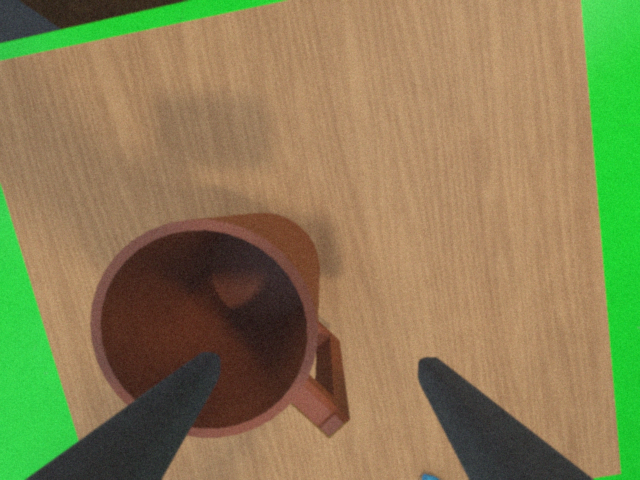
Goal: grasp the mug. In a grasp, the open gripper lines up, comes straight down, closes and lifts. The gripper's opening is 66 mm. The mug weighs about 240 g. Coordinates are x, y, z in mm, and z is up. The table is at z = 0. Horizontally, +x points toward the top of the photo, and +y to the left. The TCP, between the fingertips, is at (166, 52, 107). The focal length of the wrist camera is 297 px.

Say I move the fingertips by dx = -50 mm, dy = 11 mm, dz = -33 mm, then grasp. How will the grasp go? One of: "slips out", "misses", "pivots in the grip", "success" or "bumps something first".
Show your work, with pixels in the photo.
Open fingertips: (224, 428) and (366, 431)
Their height above the table: 74 mm
Way in: clear.
Between the pads: nothing. They close 5 mm to the side of it.
Answer: misses
